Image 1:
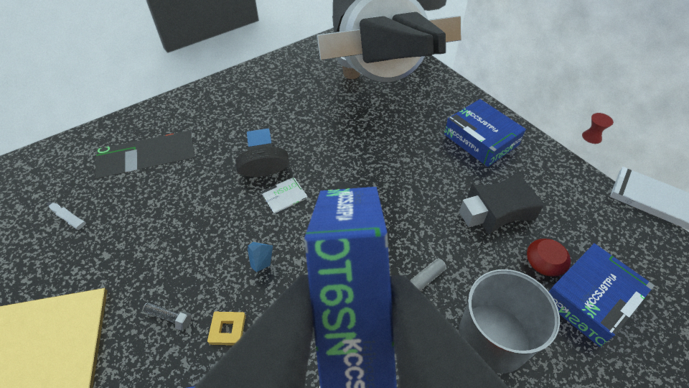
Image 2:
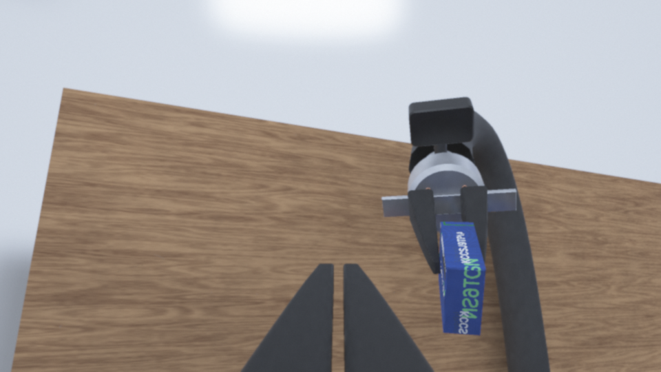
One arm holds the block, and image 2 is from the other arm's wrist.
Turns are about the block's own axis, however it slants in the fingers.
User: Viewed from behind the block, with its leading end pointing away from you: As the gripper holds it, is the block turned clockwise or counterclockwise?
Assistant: counterclockwise

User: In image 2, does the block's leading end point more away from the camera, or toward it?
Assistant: toward

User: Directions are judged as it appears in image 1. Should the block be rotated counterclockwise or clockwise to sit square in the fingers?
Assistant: clockwise
